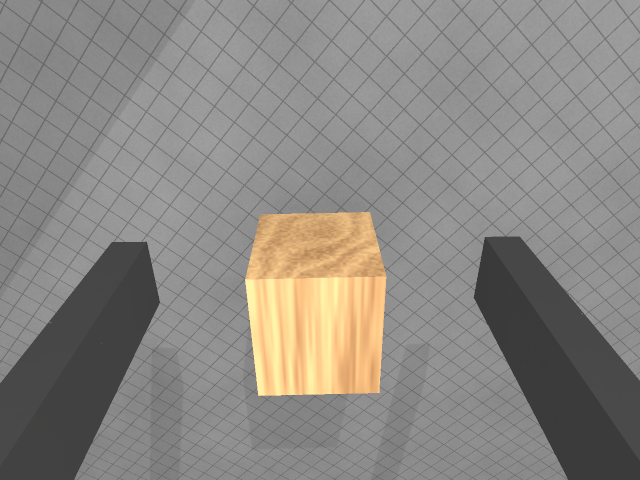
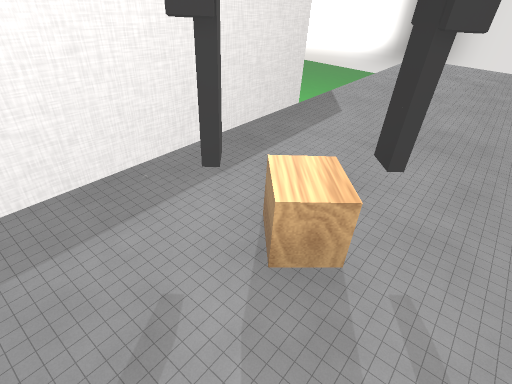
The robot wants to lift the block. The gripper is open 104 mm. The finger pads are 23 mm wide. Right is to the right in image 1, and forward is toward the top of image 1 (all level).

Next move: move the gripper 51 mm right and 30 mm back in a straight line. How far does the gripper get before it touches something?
About 36 mm
